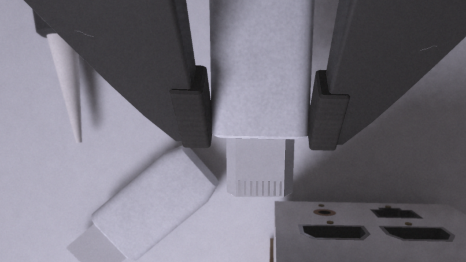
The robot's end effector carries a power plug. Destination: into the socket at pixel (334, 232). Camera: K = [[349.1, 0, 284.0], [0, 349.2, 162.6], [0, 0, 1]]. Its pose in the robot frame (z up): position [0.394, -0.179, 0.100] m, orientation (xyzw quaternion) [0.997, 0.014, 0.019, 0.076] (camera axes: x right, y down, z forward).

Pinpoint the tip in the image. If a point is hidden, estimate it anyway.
(259, 192)
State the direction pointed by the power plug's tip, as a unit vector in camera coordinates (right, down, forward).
[-0.03, 0.97, 0.23]
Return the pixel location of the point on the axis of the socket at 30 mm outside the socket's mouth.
(340, 118)
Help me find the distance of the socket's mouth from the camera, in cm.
9.5 cm
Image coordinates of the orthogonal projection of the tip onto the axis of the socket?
(336, 188)
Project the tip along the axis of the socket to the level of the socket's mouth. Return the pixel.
(259, 238)
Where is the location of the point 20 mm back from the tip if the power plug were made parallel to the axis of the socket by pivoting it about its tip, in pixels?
(261, 108)
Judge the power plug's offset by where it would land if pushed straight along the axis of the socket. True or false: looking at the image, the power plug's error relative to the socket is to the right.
False
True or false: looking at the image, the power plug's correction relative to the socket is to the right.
True
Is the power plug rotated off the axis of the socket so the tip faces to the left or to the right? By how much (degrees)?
0°
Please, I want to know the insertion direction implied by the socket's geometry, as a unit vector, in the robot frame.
[0.00, -1.00, 0.00]
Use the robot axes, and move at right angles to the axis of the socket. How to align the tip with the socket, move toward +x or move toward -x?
+x
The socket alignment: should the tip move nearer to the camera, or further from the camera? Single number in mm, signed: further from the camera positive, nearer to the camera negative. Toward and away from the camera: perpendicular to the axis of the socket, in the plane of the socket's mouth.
7.0
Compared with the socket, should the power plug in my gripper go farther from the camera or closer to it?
It should go farther from the camera.
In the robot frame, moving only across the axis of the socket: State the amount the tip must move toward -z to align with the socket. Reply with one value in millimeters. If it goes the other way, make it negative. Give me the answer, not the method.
5.3
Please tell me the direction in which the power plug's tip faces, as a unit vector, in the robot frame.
[0.00, -1.00, -0.08]
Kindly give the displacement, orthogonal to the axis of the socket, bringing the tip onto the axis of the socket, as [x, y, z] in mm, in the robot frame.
[19.8, 0.0, -5.3]
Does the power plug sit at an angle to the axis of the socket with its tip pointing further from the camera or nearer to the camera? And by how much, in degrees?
4° further
